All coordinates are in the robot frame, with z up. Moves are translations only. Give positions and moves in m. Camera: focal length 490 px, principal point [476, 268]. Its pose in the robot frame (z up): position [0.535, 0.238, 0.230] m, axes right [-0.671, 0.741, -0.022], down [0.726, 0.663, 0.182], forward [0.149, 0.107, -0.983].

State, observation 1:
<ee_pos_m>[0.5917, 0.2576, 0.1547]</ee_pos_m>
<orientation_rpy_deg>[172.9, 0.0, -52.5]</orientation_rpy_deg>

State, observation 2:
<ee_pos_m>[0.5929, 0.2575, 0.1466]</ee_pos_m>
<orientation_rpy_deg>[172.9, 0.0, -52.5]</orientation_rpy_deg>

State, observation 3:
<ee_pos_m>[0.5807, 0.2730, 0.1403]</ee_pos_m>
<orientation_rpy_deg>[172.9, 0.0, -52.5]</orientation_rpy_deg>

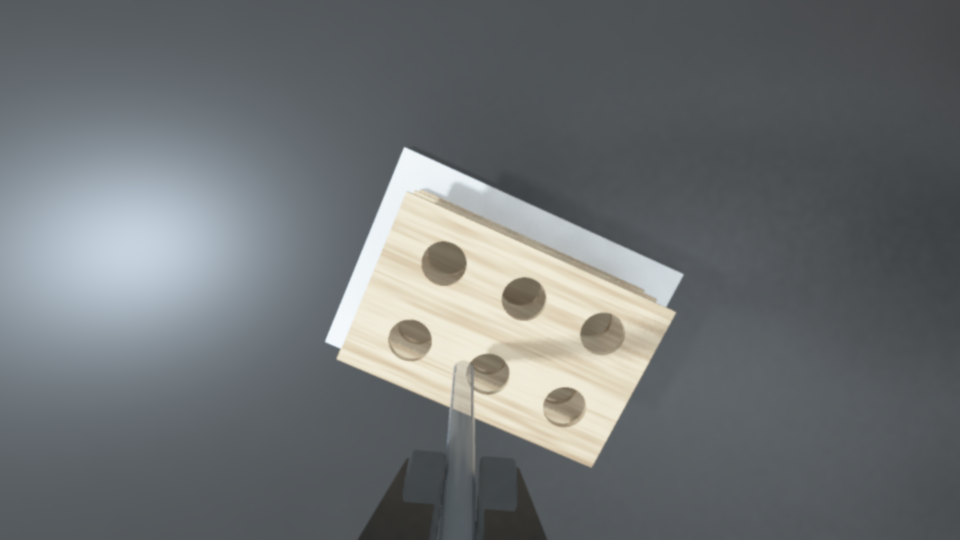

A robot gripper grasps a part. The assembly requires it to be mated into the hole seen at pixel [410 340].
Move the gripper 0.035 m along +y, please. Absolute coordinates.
[0.5807, 0.3080, 0.1403]
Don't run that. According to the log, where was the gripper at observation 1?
[0.5917, 0.2576, 0.1547]
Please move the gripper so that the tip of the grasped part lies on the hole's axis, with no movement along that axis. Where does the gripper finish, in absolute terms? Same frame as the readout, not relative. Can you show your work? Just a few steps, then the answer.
Now at [0.5807, 0.2730, 0.1403]
Move by [0.0079, -0.0163, 0.0000]
x: 0.5807 + 0.0079 = 0.5886
y: 0.2730 - 0.0163 = 0.2567
z: 0.1403 + 0.0000 = 0.1403
Answer: [0.5886, 0.2567, 0.1403]
